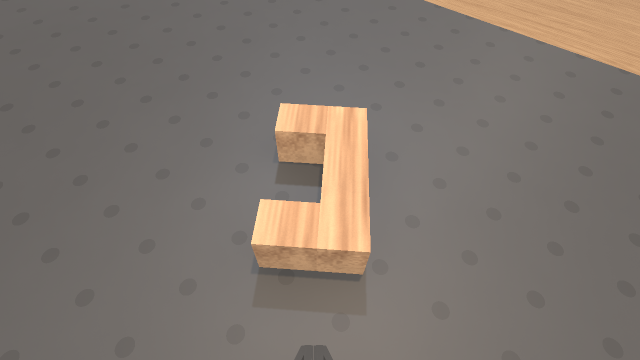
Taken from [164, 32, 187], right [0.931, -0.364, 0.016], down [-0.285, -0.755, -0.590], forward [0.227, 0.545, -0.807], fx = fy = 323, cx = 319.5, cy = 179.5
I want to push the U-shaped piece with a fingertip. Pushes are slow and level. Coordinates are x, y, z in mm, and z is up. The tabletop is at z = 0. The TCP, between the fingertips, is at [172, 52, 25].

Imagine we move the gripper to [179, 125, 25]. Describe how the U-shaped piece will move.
It slides, and turns clockwise by about 10° (seen from above).

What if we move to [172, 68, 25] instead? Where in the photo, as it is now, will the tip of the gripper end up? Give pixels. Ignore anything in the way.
[303, 319]

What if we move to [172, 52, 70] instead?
[313, 334]

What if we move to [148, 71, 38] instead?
[247, 326]

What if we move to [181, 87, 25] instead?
[307, 276]

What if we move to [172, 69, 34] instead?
[300, 312]
